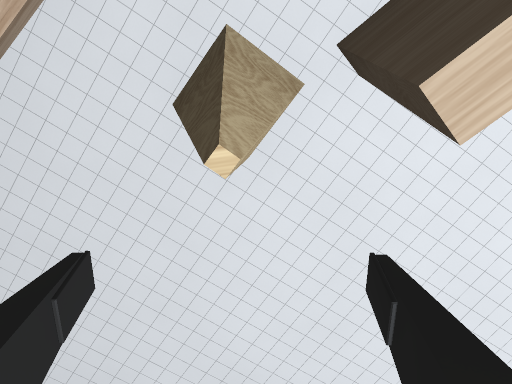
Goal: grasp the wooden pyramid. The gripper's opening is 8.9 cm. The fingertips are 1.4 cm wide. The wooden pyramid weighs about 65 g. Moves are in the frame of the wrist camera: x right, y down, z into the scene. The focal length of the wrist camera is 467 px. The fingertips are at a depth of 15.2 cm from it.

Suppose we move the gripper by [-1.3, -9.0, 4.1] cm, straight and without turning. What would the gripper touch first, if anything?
The tall wooden block
